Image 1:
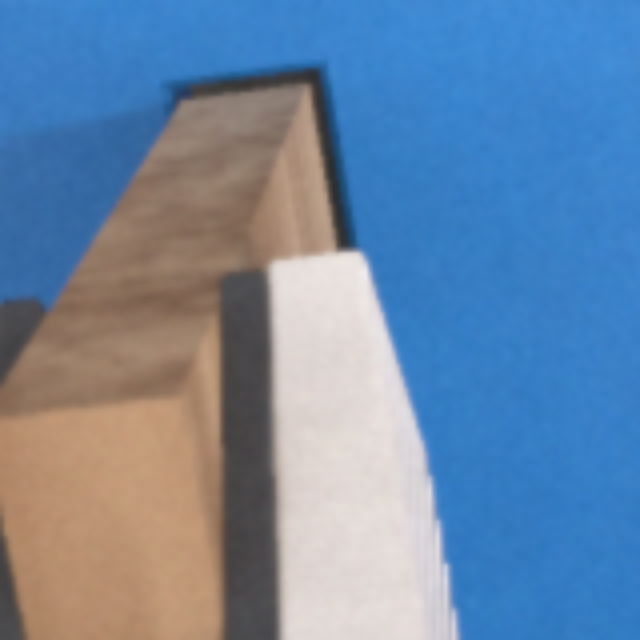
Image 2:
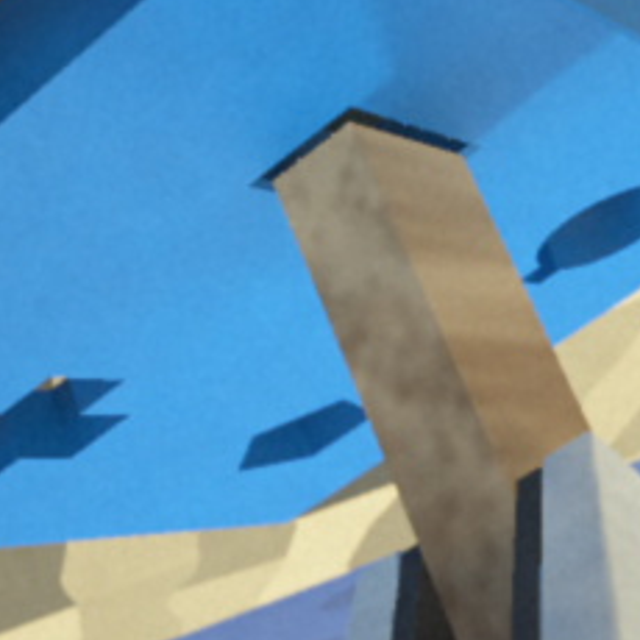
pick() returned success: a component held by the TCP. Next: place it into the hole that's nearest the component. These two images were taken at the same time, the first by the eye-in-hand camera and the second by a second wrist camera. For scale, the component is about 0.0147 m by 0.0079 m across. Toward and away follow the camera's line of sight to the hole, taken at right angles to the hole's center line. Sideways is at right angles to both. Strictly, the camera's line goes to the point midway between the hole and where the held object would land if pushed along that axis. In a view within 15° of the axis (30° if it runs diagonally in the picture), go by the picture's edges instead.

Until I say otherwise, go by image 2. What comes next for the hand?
It's lined up and straight, so guide it straight in.
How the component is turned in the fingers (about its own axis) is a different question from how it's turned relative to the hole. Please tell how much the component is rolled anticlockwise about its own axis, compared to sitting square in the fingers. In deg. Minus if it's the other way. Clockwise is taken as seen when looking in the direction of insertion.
0.0
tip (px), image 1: (265, 205)
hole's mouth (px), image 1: (265, 204)
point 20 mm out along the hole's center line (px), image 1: (223, 309)
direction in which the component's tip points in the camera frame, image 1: [0.15, -0.23, 0.96]
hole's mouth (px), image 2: (370, 165)
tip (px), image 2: (370, 167)
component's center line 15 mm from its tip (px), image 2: (445, 337)
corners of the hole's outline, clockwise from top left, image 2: (256, 183), (349, 111), (473, 149), (388, 212)
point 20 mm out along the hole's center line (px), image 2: (471, 396)
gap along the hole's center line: 0.2 mm
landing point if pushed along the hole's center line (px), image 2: (370, 165)
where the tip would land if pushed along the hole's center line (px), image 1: (265, 204)
